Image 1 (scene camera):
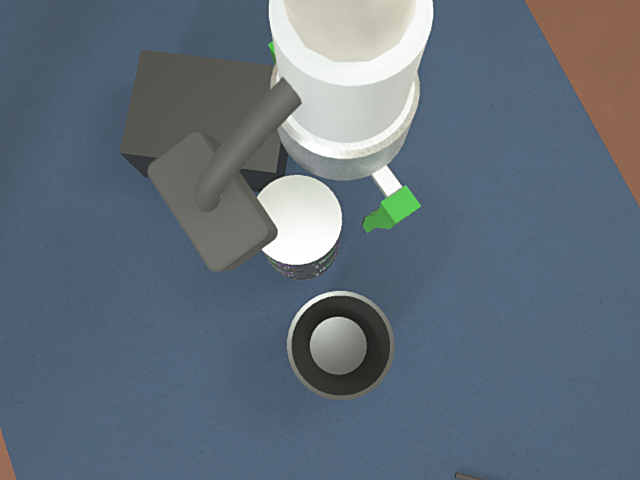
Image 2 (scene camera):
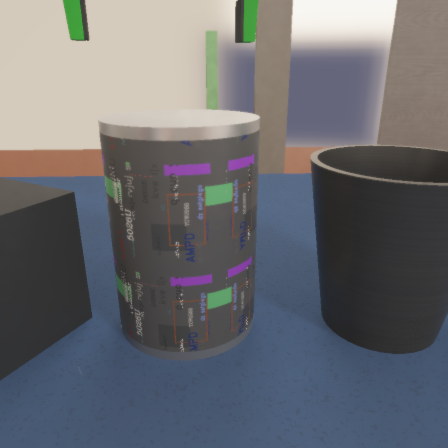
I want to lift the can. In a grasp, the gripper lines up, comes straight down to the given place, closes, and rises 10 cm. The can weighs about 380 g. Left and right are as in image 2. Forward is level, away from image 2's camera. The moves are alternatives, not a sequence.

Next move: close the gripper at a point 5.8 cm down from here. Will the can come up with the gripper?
No

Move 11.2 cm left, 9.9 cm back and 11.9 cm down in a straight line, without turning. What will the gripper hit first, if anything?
The can

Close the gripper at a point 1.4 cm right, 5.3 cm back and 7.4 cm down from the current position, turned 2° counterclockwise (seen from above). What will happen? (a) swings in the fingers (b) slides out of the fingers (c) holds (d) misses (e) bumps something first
c

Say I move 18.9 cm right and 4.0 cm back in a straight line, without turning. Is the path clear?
Yes
